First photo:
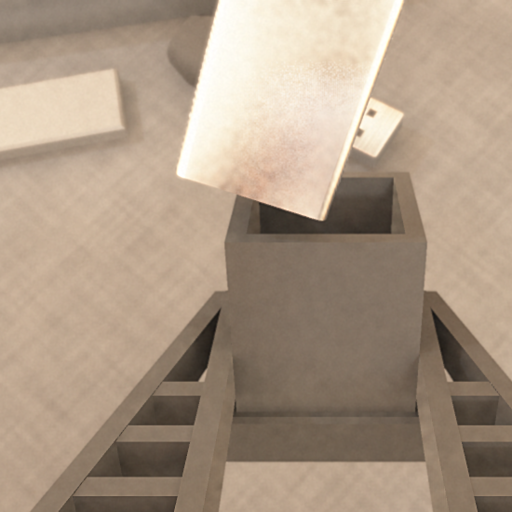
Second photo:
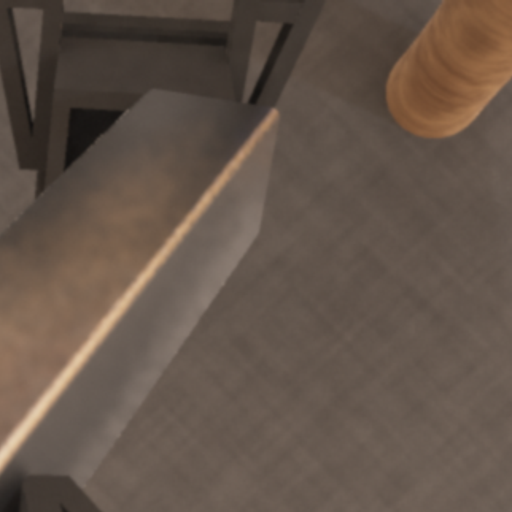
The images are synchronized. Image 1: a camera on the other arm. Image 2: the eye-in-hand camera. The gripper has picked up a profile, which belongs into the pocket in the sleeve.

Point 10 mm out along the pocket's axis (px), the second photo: (132, 213)
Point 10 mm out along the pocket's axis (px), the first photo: (325, 112)
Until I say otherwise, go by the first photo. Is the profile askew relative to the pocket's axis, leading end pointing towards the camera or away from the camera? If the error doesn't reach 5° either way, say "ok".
ok
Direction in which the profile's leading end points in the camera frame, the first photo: [-0.32, 0.82, 0.46]
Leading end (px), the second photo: (202, 165)
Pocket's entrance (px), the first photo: (325, 203)
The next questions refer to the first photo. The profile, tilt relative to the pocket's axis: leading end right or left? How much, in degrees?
Left, 19°
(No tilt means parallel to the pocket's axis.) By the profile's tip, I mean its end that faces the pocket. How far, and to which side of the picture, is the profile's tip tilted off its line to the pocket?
19° to the left
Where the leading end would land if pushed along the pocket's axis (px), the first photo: (258, 218)
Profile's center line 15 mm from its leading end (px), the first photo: (301, 25)
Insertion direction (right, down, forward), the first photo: [0.00, 0.85, 0.52]
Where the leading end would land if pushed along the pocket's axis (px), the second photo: (200, 149)
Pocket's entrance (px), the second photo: (132, 181)
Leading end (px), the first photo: (256, 173)
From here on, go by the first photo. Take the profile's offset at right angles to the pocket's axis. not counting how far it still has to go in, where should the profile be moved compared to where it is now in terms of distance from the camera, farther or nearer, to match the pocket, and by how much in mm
farther, 3.9 mm
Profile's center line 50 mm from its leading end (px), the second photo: (31, 367)
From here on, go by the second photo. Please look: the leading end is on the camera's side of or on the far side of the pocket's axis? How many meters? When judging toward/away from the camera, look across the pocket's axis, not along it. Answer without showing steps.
Camera's side, 0.0027 m
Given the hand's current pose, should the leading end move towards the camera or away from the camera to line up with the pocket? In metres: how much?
Away, 0.0027 m
